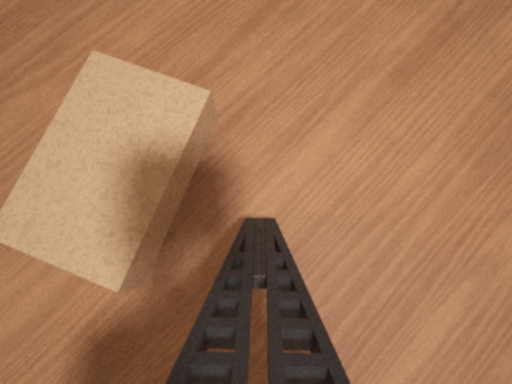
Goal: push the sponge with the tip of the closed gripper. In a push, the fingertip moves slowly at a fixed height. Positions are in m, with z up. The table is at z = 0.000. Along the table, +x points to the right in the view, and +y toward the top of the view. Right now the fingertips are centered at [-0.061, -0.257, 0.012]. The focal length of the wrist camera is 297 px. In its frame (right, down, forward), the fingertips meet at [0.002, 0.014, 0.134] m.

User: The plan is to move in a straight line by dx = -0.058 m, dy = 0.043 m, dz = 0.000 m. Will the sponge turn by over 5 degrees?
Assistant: Yes.

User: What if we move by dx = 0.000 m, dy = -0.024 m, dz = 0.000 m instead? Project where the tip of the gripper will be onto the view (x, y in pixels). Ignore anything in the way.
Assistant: [260, 279]
